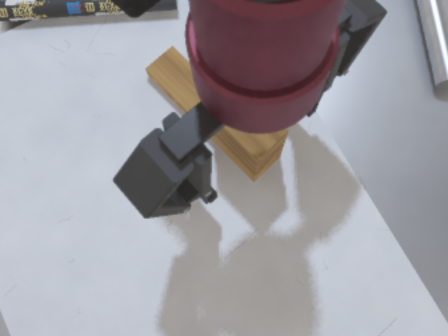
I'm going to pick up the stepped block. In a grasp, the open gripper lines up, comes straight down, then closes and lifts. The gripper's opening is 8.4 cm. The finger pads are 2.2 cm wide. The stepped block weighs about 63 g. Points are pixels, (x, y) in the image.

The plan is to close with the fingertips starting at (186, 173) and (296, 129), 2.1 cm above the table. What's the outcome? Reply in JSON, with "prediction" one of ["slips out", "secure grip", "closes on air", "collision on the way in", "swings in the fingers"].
{"prediction": "secure grip"}
